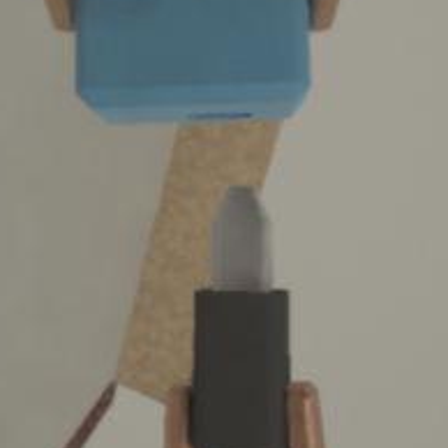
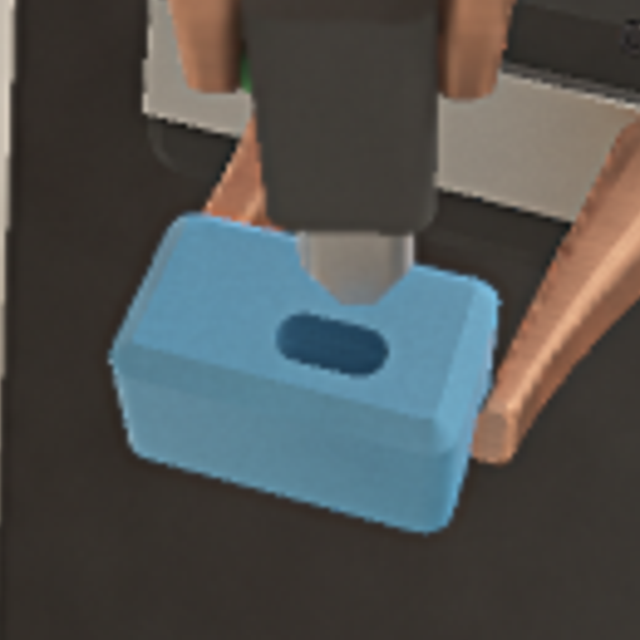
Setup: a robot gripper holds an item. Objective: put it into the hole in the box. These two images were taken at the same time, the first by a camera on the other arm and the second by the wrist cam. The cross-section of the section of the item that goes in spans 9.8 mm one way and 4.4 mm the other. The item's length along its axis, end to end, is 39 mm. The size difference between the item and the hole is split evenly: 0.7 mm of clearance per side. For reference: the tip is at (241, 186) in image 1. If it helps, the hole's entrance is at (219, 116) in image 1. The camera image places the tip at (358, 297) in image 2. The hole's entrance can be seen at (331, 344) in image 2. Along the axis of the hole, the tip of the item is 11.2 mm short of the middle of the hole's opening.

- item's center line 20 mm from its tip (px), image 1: (242, 316)
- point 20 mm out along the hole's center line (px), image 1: (222, 243)
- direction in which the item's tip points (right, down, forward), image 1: [0.00, -0.98, 0.19]
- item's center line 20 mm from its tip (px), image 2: (350, 149)
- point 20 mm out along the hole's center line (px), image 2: (327, 215)
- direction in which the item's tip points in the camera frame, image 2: [0.04, 0.61, 0.79]
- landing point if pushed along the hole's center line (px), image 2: (358, 365)
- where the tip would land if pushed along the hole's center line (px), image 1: (239, 117)

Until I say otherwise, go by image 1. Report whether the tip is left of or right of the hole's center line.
right

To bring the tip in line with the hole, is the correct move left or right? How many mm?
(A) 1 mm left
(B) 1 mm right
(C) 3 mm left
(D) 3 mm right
C

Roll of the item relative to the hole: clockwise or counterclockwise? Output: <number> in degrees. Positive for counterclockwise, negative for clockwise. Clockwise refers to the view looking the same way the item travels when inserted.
13

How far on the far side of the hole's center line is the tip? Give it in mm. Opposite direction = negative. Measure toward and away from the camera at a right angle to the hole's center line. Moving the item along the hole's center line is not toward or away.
2

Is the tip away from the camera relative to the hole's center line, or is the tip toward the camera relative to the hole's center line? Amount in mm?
2 mm away

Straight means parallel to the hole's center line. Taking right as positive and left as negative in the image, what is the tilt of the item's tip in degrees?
2°

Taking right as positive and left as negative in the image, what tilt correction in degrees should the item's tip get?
-2°

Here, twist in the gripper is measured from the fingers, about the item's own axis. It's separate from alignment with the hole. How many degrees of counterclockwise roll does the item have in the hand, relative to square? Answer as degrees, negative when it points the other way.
-2

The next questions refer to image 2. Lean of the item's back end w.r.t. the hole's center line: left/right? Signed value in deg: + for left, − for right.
1
